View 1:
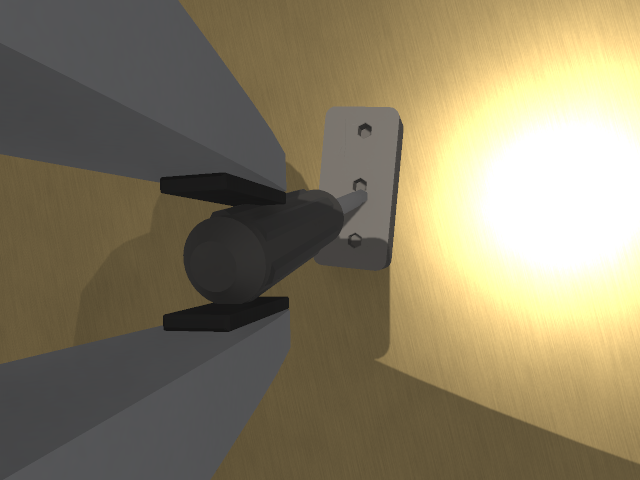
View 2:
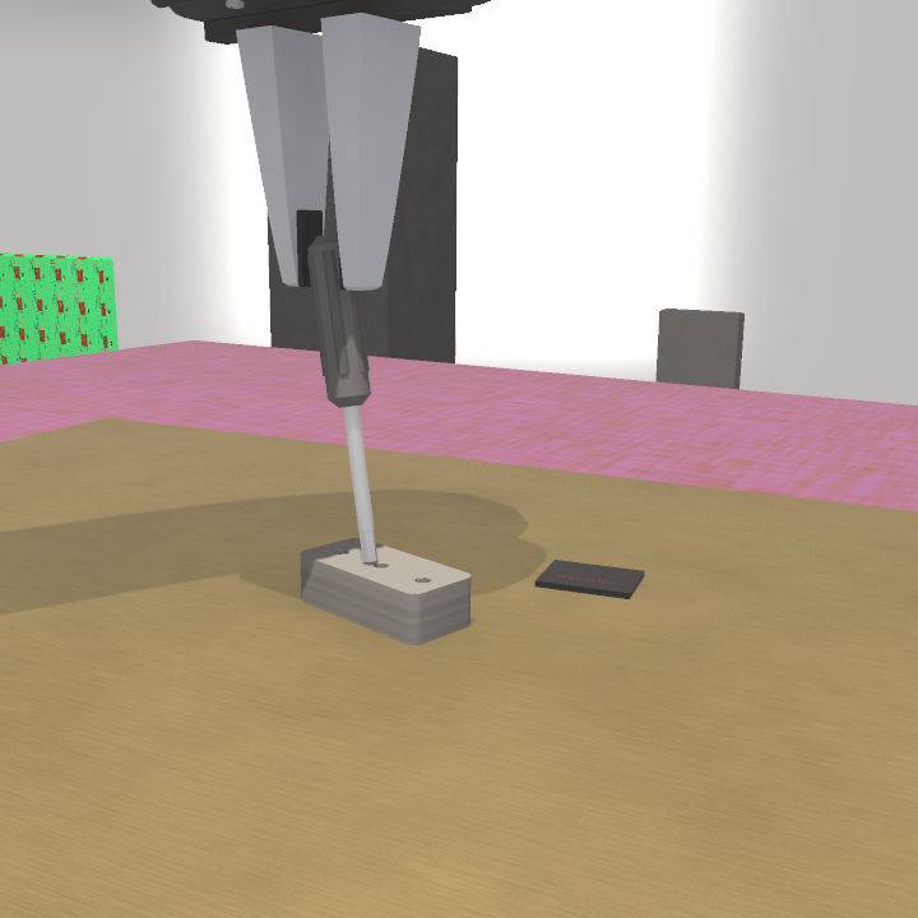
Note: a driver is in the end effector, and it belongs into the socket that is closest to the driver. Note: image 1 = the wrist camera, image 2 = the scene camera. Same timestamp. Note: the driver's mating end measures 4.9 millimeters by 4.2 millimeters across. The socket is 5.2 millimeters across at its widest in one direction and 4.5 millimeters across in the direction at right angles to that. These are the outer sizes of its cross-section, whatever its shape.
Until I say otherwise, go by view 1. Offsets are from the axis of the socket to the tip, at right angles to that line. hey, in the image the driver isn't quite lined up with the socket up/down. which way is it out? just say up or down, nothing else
down

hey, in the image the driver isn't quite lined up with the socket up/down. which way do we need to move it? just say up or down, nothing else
up

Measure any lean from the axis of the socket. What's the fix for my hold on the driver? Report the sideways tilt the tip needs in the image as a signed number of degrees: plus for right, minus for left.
-2°

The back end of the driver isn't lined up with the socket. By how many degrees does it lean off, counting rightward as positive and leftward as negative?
-2°

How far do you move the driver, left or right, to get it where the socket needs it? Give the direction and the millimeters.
0.7 mm left

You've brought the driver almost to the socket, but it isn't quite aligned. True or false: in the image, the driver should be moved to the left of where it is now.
True

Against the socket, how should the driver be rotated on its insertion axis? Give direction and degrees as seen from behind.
Clockwise 7°

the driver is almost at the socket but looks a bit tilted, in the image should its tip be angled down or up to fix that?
its tip should be angled down.

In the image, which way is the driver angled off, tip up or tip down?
Tip up

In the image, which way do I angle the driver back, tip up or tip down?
Tip down
